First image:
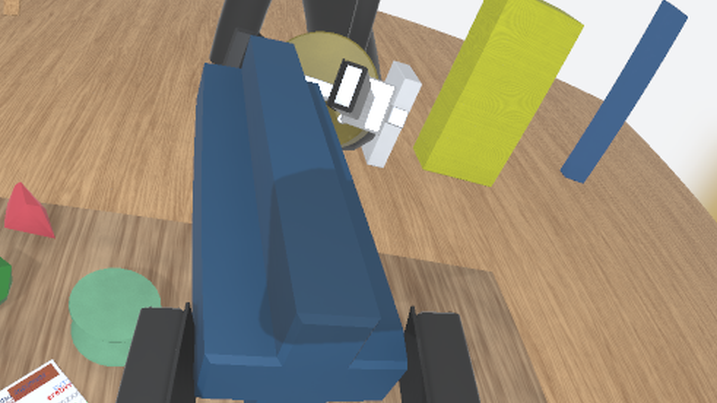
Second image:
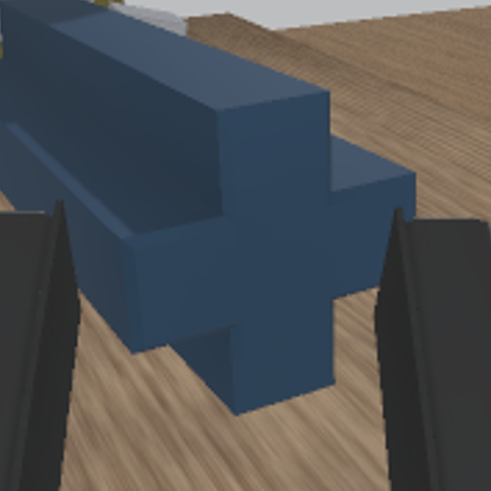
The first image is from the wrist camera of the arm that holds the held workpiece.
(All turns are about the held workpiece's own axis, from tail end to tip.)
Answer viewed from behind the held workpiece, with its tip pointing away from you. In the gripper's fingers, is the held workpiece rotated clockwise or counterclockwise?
clockwise

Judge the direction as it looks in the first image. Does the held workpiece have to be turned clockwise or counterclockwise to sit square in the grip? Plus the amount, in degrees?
counterclockwise, 16°

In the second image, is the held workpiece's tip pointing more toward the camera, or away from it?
toward

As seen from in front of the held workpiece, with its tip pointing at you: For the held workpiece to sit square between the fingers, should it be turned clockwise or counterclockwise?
clockwise

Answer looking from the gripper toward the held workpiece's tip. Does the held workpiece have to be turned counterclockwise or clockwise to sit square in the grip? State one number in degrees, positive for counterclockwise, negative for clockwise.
16
